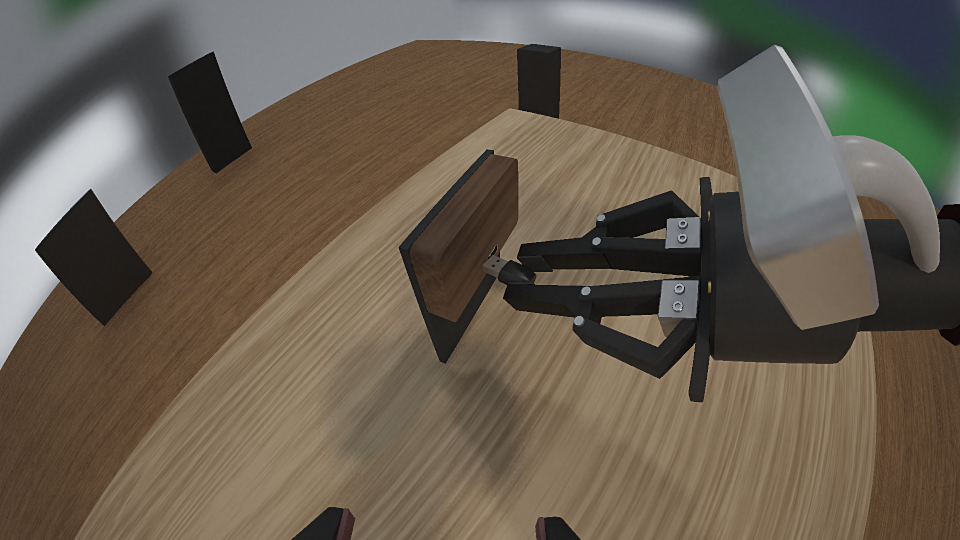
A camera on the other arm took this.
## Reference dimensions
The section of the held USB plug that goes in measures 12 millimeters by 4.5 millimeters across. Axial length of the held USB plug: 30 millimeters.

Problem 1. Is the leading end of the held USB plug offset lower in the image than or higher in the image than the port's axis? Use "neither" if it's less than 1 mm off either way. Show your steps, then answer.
Tip at (487, 262), port at (492, 253)
Gap along the axis ≈ 0.9 mm
Pushed straight in, it lands at (486, 262)
Its miss has a component of 10.1 px toward the bottom of the picture
Scale that way ≈ 1.64 px/mm
Offset = 10.1 / 1.64 = 6.2 mm
Final answer: lower
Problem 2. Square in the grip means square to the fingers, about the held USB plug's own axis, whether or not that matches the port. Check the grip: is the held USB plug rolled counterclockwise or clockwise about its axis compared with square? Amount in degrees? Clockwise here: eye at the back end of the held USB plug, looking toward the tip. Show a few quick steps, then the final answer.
Across its tip, its midline runs from (482, 268) to (492, 257)
Square in the fingers, that would run from (482, 270) to (492, 254)
So it's rolled about 22° clockwise
Final answer: 22 degrees clockwise
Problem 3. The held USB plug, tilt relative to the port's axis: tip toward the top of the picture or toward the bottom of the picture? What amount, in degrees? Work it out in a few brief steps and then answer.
Tip at (487, 262)
20 mm back along its center line: (516, 275)
If it were straight, that would be at (518, 272)
The difference has a component of 3.7 px toward the bottom of the picture
At about 1.72 px/mm, that's 3.7 / 1.72 = 2.2 mm
Its back end leans asin(2.2 / 20) = 6° that way, so its tip points toward the top of the picture
Final answer: 6 degrees up
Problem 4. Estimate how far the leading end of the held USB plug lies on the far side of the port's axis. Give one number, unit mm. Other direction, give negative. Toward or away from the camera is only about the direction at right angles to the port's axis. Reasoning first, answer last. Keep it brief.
Tip at (487, 262), port at (492, 253)
Gap along the axis ≈ 0.9 mm
Pushed straight in, it lands at (486, 262)
Its miss has a component of 4.0 px to the near side
Scale that way ≈ 0.54 px/mm
Offset = 4.0 / 0.54 = 7.4 mm
Final answer: -7.4
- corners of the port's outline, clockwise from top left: (496, 244), (497, 249), (488, 263), (488, 257)
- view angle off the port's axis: 71 degrees
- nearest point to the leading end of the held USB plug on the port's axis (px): (494, 254)
